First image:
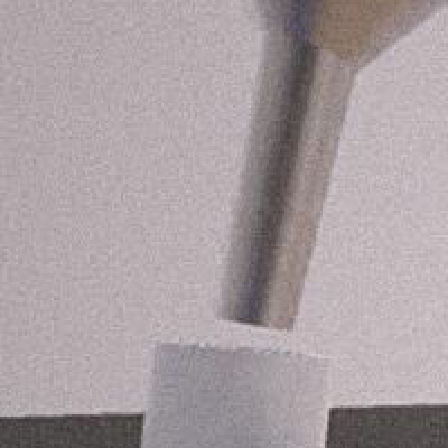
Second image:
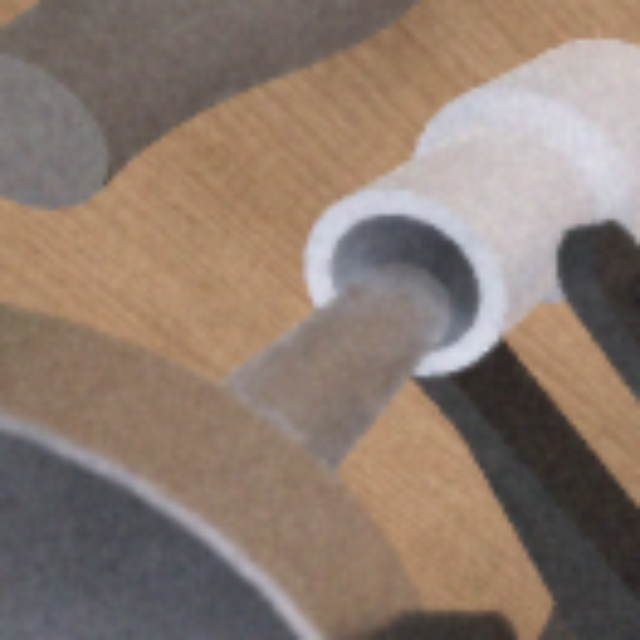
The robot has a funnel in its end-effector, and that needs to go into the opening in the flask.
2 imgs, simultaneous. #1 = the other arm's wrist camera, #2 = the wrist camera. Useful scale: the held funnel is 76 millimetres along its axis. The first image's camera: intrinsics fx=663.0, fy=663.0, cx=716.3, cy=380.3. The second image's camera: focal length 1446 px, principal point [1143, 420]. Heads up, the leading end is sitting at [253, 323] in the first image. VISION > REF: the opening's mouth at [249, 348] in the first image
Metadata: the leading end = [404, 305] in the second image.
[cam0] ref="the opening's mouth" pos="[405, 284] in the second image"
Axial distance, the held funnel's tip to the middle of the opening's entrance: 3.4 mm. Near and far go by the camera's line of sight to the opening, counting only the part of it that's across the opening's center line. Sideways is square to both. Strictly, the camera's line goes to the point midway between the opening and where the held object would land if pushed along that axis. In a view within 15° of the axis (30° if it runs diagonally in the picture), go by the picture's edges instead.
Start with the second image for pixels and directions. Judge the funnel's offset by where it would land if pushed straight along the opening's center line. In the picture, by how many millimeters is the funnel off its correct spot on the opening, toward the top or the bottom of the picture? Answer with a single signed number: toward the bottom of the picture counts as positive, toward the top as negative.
+1.5 mm

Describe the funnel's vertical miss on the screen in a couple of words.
Too far down

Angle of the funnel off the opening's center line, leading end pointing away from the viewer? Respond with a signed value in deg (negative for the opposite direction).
5
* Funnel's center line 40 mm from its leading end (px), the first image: [314, 26]
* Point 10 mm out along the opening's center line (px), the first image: [258, 275]
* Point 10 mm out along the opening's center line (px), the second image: [357, 319]
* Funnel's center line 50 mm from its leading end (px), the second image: [145, 554]
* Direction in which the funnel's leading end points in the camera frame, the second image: [-0.11, -0.41, 0.90]
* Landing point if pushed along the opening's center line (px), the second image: [419, 294]
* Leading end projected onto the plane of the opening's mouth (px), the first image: [250, 349]
